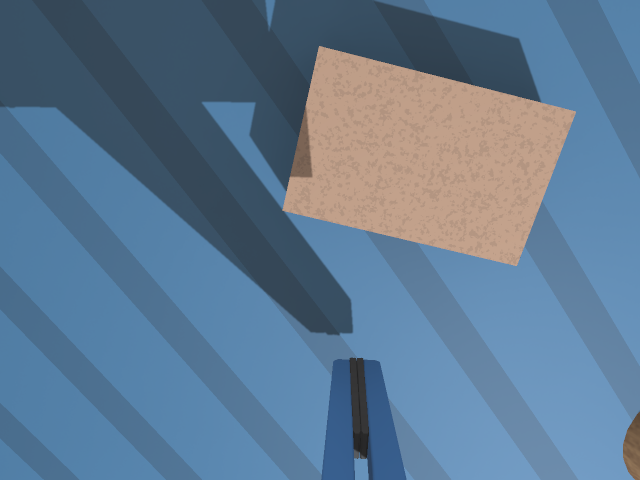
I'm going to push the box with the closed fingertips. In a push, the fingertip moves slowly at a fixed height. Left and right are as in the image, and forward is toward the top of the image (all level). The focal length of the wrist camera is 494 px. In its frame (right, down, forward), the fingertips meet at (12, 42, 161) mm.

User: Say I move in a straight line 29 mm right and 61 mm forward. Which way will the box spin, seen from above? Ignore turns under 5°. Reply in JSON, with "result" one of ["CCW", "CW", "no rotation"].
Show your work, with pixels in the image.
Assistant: The push goes from (355, 370) to (462, 185).
In the image, it goes mostly up.
The center of mass is at (417, 157).
The push's line passes right of the center of mass.
Pushing up, right of the center of mass, turns it counterclockwise.
Answer: {"result": "CCW"}
